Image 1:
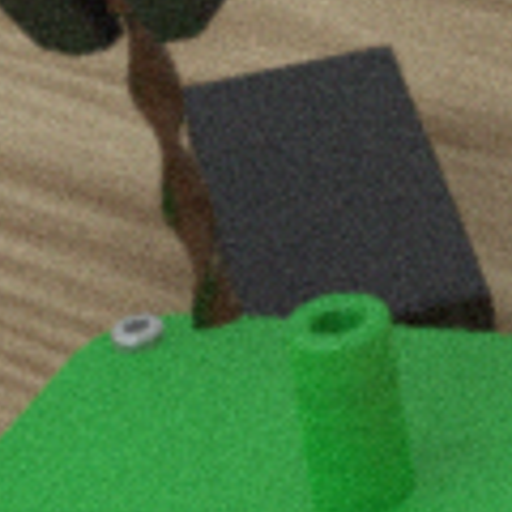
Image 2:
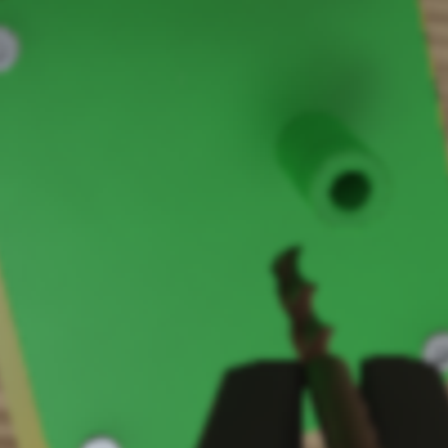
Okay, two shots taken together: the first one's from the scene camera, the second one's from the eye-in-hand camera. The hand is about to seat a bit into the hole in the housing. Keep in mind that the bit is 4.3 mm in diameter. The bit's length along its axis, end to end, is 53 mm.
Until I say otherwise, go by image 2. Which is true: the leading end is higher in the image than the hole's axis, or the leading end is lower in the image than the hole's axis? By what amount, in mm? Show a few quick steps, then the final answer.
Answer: Leading end at [286, 258], hole at [351, 192]
Gap along the axis ≈ 1.6 mm
Pushed straight in, it lands at [282, 253]
Its miss has a component of 55.3 px down in the image
Scale that way ≈ 9.14 px/mm
Offset = 55.3 / 9.14 = 6.1 mm
Answer: 6.1 mm lower

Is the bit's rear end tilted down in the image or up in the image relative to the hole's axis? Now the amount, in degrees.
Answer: 0°

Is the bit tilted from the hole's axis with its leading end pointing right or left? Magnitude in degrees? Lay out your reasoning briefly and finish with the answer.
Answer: Leading end at [286, 258]
30 mm back along its center line: [328, 379]
If it were straight, that would be at [364, 374]
The difference has a component of 35.5 px left
At about 11.22 px/mm, that's 35.5 / 11.22 = 3.2 mm
Its rear end leans asin(3.2 / 30) = 6° that way, so its leading end points right
Answer: 6° right
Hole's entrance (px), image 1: [335, 318]
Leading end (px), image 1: [218, 323]
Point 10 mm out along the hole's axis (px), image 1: [318, 212]
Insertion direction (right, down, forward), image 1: [0.10, 0.94, 0.31]
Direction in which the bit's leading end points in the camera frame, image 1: [0.20, 0.94, 0.27]
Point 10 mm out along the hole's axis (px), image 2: [378, 222]
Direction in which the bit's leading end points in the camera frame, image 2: [-0.16, -0.20, 0.97]
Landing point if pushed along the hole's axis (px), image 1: [221, 339]

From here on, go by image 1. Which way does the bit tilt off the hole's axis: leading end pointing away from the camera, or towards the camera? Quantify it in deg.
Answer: 4° towards

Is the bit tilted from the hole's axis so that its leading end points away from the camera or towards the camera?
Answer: Towards
